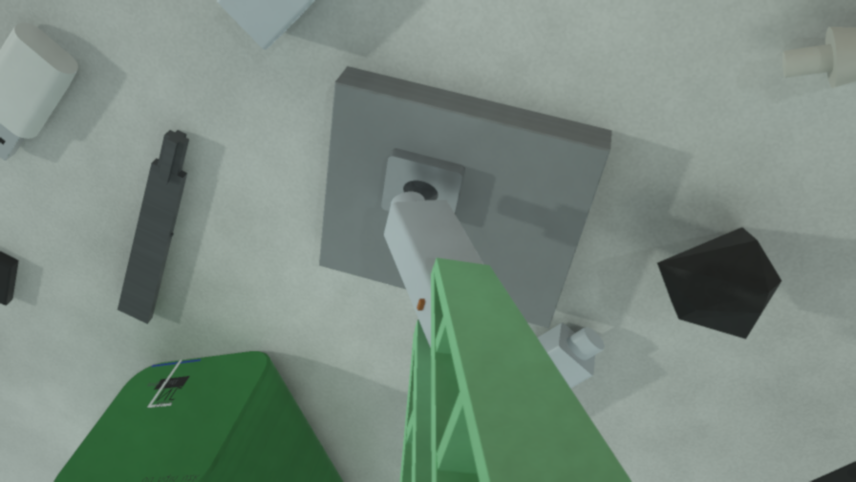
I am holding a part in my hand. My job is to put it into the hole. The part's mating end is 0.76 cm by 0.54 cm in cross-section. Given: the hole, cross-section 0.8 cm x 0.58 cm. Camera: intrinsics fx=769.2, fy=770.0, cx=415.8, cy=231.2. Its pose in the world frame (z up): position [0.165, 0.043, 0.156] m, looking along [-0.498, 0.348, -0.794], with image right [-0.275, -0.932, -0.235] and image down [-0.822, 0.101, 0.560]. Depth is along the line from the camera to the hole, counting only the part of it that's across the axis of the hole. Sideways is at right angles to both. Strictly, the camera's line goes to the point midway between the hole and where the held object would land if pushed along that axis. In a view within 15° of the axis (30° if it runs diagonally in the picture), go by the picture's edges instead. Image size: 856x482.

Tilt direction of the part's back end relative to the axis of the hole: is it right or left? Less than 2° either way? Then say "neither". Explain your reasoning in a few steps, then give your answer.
Tip at [407, 201]
10 mm back along its center line: [422, 232]
If it were straight, that would be at [395, 227]
The difference has a component of 27.0 px right
At about 4.91 px/mm, that's 27.0 / 4.91 = 5.5 mm
Its back end leans asin(5.5 / 10) = 33° that way, so its tip points left
Answer: Right
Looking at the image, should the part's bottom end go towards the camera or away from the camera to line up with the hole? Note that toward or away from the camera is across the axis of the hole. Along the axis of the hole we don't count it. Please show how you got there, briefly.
Tip at [407, 201], hole at [420, 192]
Gap along the axis ≈ 6.4 mm
Pushed straight in, it lands at [414, 185]
Its miss has a component of 3.2 px towards the camera
Scale that way ≈ 3.75 px/mm
Offset = 3.2 / 3.75 = 0.9 mm
Answer: Away
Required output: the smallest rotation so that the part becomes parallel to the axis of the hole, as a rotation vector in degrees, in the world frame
[-28, 18, 0]
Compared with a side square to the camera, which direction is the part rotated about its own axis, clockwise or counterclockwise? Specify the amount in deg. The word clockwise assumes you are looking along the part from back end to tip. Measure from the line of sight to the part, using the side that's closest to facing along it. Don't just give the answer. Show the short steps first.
Across its tip, its midline runs from [390, 202] to [423, 200]
Square to the camera, that would run from [391, 208] to [422, 193]
So it's rolled about 31° clockwise
Answer: 31° clockwise
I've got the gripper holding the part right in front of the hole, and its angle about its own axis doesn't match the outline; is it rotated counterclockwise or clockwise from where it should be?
It's rotated 4° clockwise from where it should be.
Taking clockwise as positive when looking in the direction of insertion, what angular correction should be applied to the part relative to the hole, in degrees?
-4°
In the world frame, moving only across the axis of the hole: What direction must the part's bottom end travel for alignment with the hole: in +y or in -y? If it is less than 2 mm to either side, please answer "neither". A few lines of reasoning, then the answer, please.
Move right ≈ 1.8 mm, along [-0.60, -0.80, 0.00]
Move away from the camera ≈ 0.9 mm, along [-0.80, 0.60, 0.00]
y: 1.8 × -0.8 + 0.9 × 0.6 = -0.9 mm
Answer: neither
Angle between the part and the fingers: 18°
